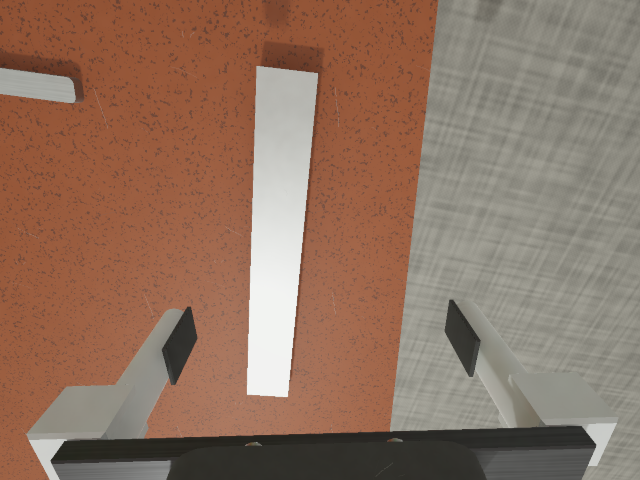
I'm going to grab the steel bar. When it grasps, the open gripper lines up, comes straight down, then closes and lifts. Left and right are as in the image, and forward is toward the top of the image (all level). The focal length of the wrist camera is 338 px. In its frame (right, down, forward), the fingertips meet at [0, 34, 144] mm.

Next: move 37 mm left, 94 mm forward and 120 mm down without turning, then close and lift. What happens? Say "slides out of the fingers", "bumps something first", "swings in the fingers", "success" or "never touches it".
swings in the fingers
